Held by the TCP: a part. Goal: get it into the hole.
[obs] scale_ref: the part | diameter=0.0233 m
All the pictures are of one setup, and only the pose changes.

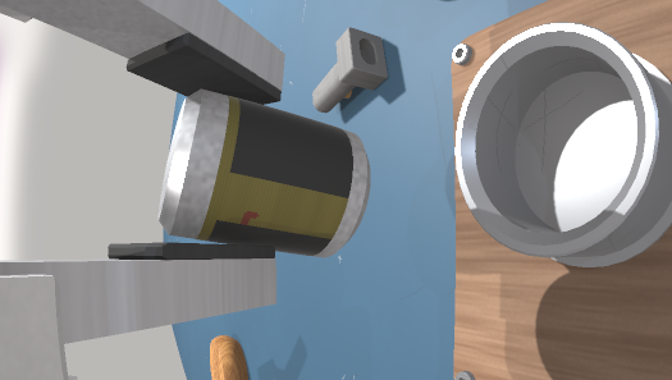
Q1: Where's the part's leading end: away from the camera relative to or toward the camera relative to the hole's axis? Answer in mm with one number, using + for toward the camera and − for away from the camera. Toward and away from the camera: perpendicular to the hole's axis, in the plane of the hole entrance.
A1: -25
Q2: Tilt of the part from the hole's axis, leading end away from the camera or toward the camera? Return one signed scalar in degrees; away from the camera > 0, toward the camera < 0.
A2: -3
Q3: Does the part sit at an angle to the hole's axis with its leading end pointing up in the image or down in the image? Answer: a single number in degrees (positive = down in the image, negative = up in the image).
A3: 7
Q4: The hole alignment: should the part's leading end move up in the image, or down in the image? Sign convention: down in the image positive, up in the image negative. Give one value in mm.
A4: -17
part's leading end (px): (341, 195)
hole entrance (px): (540, 133)
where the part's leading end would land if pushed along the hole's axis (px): (424, 203)

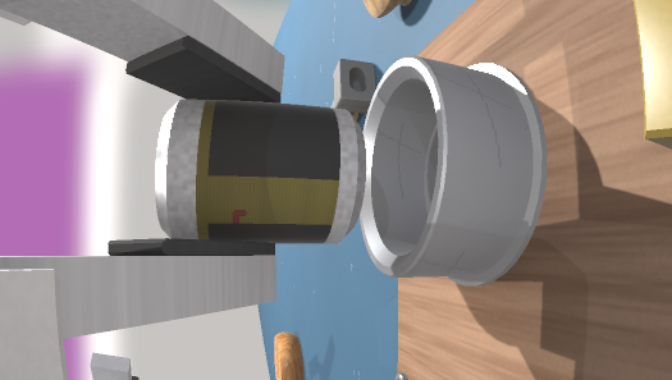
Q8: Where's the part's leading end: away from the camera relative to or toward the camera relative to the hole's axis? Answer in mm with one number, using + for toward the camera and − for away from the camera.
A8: 1
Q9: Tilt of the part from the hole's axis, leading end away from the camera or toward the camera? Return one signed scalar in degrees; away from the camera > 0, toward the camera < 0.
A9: 1
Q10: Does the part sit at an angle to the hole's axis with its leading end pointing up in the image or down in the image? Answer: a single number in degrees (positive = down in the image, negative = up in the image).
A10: 0
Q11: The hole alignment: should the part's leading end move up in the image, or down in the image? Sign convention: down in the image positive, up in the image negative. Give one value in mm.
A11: -3
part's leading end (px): (348, 177)
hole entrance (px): (389, 165)
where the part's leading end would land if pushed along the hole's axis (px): (390, 179)
